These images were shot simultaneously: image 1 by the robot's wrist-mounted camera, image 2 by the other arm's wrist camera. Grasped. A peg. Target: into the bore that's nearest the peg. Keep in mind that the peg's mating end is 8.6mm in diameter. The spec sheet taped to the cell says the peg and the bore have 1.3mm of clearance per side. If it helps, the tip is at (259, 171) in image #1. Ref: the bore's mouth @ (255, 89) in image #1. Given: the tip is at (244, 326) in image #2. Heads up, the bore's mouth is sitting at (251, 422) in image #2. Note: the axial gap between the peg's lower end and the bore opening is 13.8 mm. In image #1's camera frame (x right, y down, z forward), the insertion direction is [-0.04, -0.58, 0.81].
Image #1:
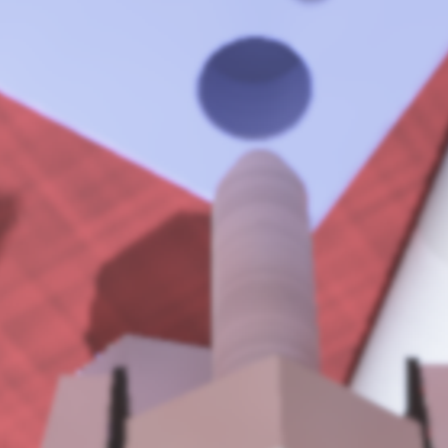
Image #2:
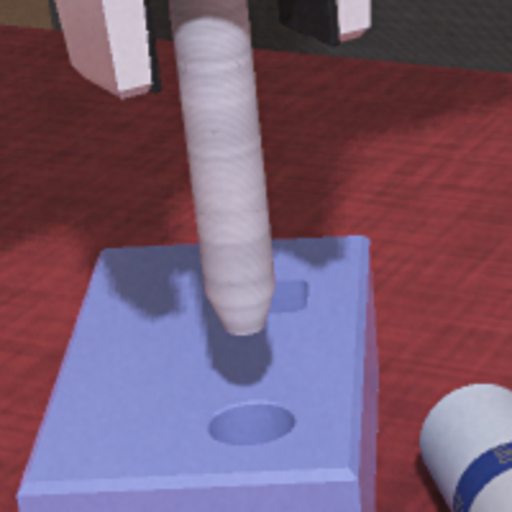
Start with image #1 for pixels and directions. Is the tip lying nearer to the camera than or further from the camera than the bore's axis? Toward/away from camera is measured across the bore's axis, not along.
Further
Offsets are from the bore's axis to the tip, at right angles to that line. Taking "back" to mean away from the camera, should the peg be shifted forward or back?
forward
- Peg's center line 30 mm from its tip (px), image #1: (266, 366)
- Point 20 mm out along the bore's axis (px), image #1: (259, 197)
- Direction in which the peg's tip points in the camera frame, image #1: [-0.04, -0.58, 0.81]
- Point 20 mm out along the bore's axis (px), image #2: (234, 277)
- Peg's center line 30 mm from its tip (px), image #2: (217, 84)
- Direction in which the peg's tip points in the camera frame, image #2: [0.06, 0.82, 0.57]
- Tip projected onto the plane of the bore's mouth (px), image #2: (256, 425)
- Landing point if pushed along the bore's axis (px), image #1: (257, 97)
